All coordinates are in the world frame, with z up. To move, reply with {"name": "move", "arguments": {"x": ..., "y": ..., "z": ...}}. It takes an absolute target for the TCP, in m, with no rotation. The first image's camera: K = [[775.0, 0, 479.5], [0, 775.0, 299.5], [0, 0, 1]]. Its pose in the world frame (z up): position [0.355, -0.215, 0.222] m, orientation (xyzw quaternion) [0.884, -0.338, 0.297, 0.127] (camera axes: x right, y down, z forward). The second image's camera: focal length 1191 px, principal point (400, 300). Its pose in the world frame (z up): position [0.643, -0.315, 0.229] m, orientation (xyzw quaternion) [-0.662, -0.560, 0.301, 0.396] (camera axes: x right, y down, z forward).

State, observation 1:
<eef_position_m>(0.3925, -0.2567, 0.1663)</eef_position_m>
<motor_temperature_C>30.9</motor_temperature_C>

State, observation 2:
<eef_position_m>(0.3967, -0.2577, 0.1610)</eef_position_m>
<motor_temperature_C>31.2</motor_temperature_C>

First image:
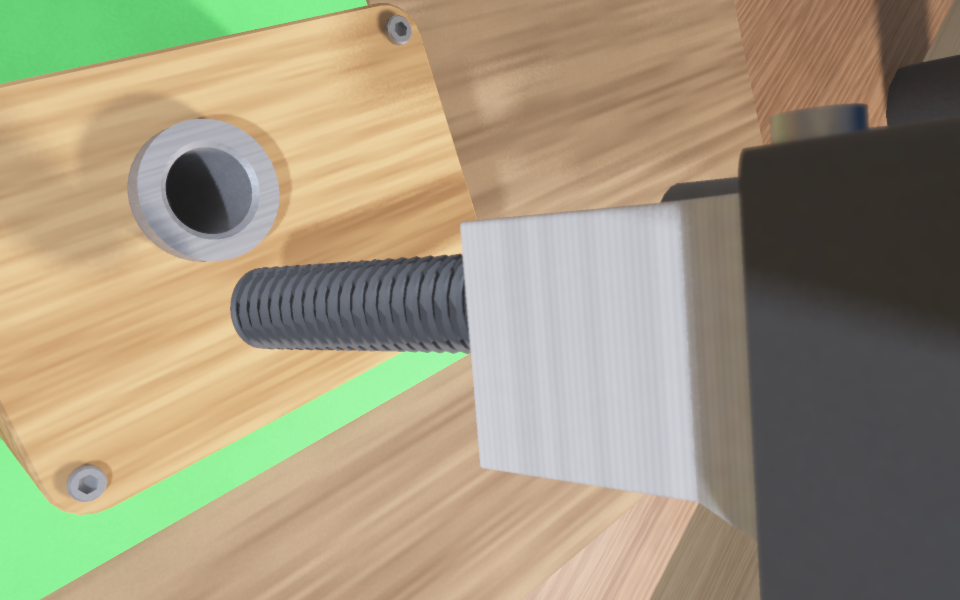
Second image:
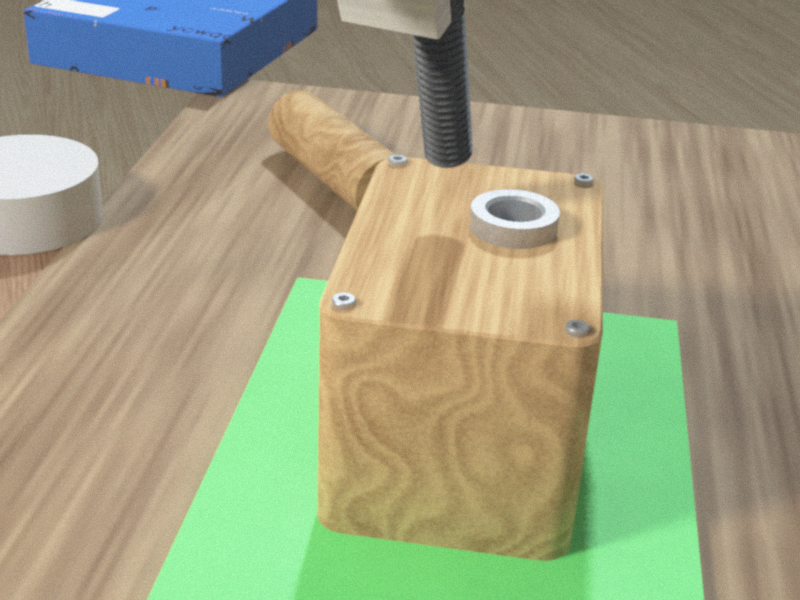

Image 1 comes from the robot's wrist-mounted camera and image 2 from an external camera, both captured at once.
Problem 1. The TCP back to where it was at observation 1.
{"name": "move", "arguments": {"x": 0.3925, "y": -0.2567, "z": 0.1663}}
